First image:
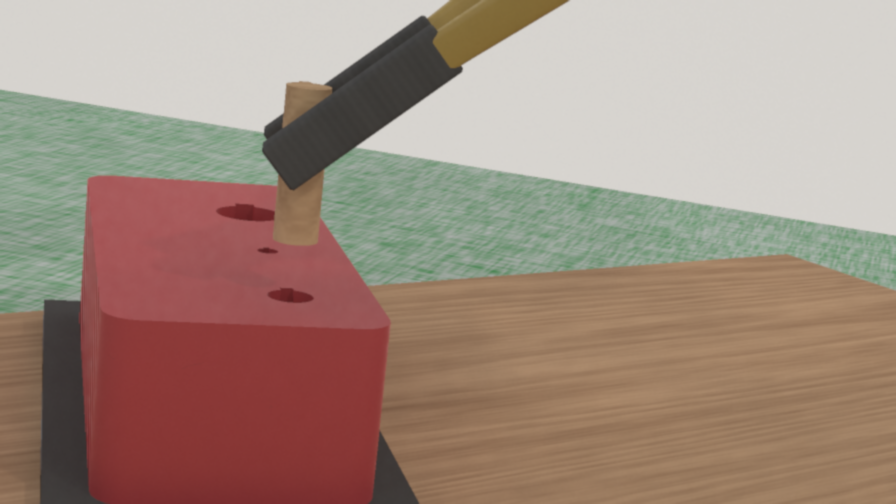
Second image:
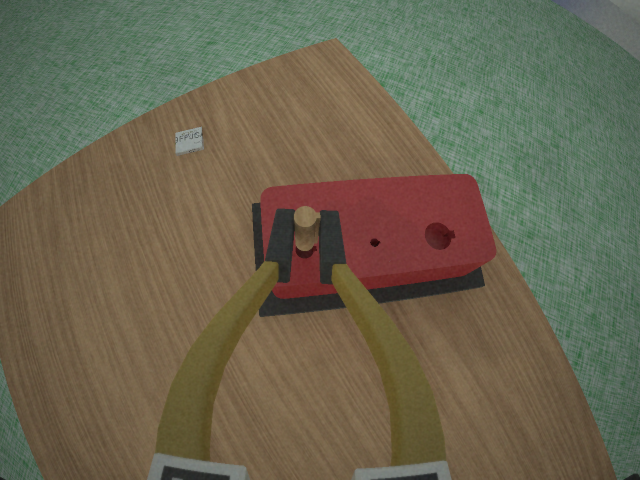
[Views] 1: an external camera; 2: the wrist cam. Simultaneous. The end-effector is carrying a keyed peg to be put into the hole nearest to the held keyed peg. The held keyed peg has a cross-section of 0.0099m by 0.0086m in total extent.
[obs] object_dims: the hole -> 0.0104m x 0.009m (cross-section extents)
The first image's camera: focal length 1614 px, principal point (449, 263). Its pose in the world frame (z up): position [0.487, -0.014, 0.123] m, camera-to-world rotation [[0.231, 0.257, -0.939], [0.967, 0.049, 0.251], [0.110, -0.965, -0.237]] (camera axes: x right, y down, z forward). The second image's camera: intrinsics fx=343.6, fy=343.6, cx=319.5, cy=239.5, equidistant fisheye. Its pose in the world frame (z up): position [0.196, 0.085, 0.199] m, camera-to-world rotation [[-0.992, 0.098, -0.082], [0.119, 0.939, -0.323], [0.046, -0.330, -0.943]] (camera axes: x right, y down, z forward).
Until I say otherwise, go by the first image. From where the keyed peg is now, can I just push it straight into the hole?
Yes. It's lined up and straight, so guide it straight in.
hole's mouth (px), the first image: (290, 296)
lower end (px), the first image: (295, 240)
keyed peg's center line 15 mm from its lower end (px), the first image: (302, 162)
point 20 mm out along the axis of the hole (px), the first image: (299, 194)
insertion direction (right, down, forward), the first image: [-0.11, 0.97, 0.24]
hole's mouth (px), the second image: (304, 249)
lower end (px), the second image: (304, 242)
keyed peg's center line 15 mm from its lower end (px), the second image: (305, 230)
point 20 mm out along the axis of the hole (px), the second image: (304, 235)
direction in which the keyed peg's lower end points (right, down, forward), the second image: [-0.05, 0.33, 0.94]
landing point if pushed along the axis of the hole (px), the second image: (304, 249)
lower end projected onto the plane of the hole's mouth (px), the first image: (290, 296)
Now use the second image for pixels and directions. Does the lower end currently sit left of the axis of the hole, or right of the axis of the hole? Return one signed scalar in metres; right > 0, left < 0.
0.000
